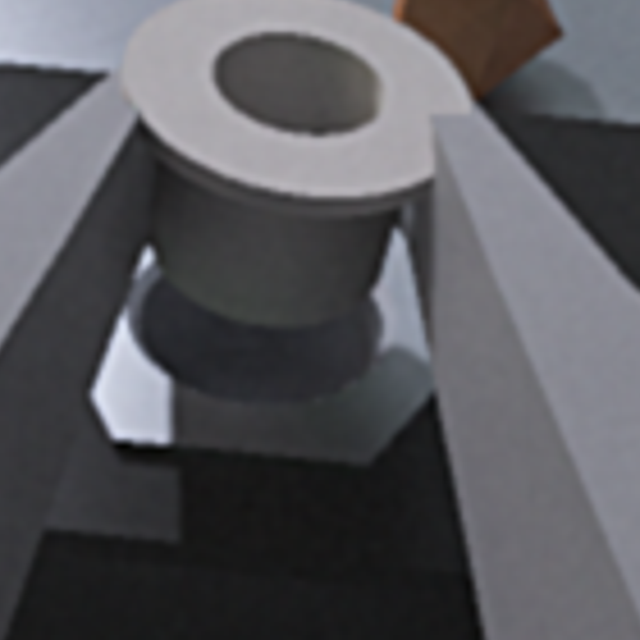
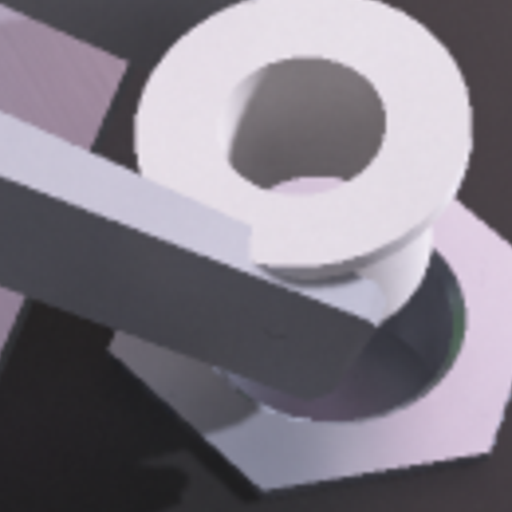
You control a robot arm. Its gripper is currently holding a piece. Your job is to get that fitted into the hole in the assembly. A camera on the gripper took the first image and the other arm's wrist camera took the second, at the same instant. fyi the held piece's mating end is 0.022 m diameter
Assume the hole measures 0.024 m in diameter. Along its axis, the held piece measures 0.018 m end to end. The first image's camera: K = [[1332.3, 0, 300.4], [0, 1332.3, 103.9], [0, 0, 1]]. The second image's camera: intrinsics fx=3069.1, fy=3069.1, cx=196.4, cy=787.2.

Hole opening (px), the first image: (262, 309)
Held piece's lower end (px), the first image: (267, 239)
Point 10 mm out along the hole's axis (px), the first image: (268, 225)
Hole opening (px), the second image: (330, 313)
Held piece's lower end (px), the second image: (313, 242)
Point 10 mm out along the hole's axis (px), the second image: (335, 246)
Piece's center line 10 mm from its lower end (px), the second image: (307, 179)
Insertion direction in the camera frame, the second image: [-0.01, 0.48, 0.88]
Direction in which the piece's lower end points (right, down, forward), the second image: [0.09, 0.41, 0.91]
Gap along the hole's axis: 10.0 mm
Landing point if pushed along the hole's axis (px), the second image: (309, 308)
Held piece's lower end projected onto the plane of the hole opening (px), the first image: (261, 323)
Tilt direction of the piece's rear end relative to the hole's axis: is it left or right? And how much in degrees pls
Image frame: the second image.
6° left
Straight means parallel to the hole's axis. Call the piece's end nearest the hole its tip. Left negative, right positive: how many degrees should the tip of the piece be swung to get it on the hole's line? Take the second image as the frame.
-6°
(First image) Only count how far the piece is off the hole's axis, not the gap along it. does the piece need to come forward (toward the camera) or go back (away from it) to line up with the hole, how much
back, 2.1 mm
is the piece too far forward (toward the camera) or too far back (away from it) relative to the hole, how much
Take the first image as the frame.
too far forward, 2.1 mm
